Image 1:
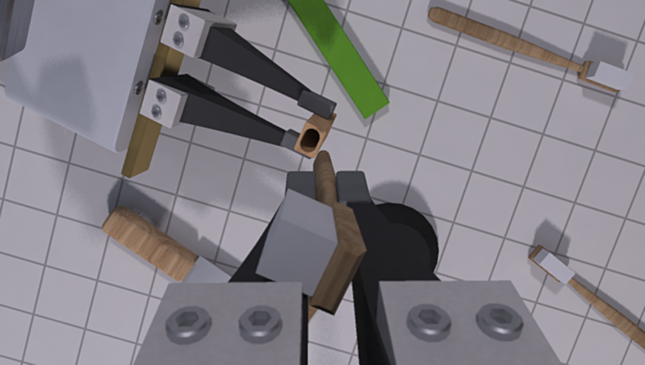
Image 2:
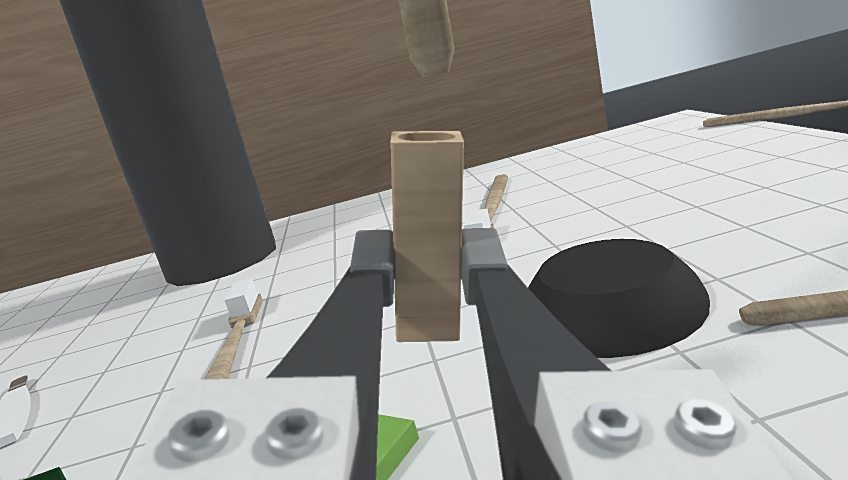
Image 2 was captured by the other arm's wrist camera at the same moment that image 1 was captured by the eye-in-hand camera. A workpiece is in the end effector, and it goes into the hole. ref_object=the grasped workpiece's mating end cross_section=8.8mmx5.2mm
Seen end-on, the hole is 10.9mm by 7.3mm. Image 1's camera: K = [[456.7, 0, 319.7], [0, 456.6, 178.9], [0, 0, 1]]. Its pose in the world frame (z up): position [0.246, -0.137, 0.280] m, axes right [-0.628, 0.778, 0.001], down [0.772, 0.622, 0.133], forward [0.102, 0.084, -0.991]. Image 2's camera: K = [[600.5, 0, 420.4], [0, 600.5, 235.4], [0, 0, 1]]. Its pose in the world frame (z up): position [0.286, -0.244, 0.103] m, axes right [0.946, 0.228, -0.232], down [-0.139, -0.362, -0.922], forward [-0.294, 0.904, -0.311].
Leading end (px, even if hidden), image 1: (321, 159)
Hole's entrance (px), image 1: (309, 140)
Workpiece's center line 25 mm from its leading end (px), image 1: (322, 169)
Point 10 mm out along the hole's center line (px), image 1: (305, 146)
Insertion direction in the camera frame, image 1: [0.14, -0.31, 0.94]
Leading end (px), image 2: (435, 74)
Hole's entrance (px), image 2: (426, 136)
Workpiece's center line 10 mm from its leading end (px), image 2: (426, 20)
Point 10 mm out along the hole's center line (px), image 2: (426, 82)
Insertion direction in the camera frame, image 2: [0.01, 0.93, 0.37]
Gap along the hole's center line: 10.5 mm
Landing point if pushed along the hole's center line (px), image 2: (435, 127)
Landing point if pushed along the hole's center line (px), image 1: (324, 152)

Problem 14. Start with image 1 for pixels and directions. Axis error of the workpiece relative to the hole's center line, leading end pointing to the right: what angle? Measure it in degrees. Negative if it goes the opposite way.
-9

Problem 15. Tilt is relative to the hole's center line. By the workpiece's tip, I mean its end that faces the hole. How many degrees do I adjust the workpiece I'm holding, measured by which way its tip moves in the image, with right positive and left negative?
9°

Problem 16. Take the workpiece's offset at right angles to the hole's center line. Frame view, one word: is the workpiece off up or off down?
down

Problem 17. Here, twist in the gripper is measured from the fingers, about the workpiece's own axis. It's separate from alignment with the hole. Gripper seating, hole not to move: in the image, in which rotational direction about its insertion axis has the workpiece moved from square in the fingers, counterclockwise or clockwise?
Clockwise

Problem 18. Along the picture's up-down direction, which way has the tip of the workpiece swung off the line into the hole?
Downward

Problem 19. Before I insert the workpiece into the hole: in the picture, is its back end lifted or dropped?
Lifted

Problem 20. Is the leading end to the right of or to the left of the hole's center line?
Right
